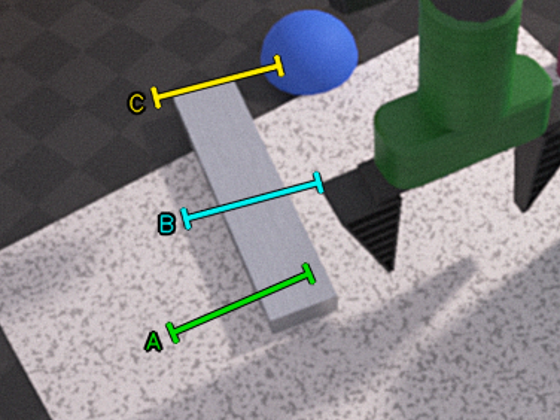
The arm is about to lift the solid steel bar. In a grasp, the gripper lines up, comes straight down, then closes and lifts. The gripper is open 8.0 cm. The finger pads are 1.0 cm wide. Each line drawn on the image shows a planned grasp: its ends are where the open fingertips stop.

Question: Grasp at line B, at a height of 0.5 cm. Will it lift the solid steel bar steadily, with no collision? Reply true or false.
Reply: true
